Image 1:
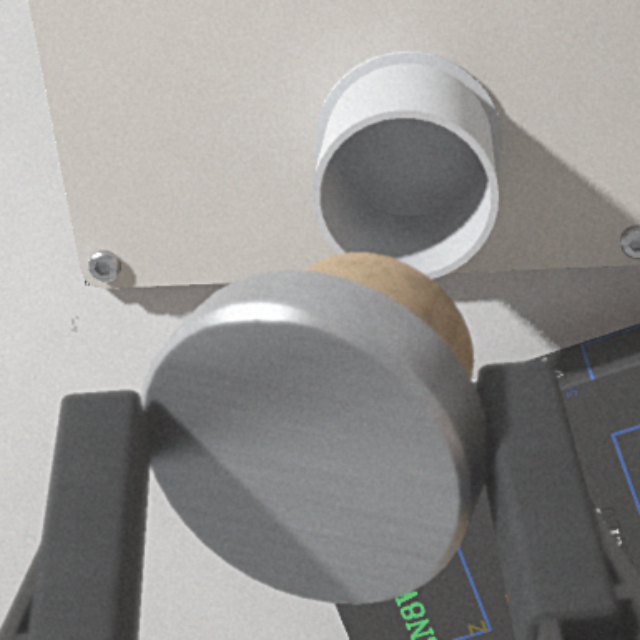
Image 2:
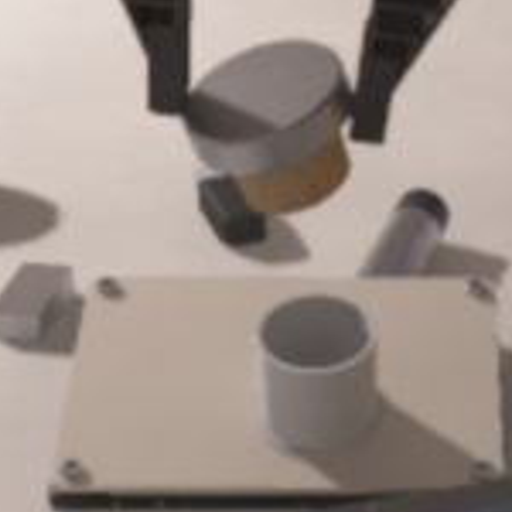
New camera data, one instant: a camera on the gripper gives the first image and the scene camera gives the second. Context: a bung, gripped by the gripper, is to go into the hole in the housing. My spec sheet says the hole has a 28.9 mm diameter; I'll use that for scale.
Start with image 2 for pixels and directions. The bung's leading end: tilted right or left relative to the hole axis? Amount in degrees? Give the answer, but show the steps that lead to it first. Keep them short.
Leading end at (298, 178)
20 mm back along its center line: (270, 112)
If it were straight, that would be at (294, 109)
The difference has a component of 24.6 px left
At about 4.3 px/mm, that's 24.6 / 4.3 = 5.7 mm
Its back end leans asin(5.7 / 20) = 17° that way, so its leading end points right
Final answer: Right, 17°
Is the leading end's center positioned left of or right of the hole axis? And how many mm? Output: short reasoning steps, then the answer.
Leading end at (298, 178), hole at (315, 331)
Gap along the axis ≈ 48.7 mm
Pushed straight in, it lands at (305, 331)
Its miss has a component of 10.3 px left
Scale that way ≈ 3.88 px/mm
Offset = 10.3 / 3.88 = 2.7 mm
Final answer: Left, 2.7 mm
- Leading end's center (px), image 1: (375, 344)
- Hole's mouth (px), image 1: (404, 199)
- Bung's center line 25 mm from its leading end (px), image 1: (301, 456)
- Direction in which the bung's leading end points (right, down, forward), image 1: [0.34, -0.41, 0.85]
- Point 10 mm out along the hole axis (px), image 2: (314, 301)
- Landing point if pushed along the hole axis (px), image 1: (389, 199)
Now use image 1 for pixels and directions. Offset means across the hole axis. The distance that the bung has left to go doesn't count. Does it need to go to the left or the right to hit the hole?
right
